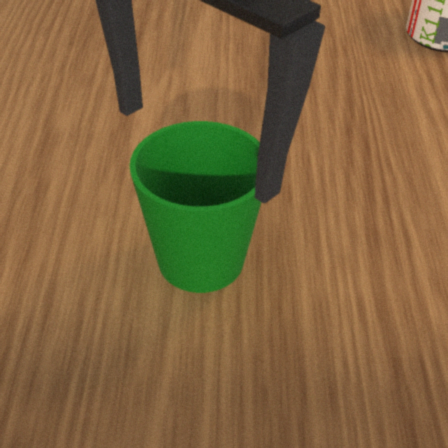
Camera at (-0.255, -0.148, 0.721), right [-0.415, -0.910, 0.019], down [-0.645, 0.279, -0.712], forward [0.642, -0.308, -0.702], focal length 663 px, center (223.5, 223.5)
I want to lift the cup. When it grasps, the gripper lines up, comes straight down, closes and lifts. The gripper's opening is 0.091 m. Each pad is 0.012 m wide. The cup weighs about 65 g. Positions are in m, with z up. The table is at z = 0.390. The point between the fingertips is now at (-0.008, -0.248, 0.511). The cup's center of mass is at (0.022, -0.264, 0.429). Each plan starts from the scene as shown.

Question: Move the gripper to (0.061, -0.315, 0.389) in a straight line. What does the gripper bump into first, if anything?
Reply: The cup

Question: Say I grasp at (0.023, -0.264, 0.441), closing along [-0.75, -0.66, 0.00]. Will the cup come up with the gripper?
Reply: Yes.

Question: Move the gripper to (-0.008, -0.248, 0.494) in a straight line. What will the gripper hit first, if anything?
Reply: Nothing

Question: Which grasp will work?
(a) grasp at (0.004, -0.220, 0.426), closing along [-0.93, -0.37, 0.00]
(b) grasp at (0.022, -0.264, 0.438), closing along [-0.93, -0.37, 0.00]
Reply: (b)

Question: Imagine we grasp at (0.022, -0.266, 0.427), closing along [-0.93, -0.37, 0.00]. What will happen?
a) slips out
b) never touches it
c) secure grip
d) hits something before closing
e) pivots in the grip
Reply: c

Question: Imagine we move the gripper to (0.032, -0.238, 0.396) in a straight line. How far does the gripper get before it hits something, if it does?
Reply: About 0.100 m

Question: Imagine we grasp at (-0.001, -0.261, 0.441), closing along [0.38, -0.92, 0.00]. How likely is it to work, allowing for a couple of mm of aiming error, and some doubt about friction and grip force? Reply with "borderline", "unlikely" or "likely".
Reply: unlikely

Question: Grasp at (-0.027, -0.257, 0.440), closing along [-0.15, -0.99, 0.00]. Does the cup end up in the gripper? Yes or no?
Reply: No

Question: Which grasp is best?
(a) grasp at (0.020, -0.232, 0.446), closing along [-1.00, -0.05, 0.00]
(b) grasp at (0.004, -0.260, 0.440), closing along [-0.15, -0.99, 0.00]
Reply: (b)

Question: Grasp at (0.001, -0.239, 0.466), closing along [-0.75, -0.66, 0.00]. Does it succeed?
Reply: No

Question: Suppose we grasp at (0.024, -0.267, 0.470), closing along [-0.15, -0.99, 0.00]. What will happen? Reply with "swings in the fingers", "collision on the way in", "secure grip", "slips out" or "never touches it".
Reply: secure grip

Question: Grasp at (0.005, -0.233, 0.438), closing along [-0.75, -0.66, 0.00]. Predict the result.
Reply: It slips out as the fingers close.

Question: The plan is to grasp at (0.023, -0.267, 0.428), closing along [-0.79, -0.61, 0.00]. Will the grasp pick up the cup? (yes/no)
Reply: yes
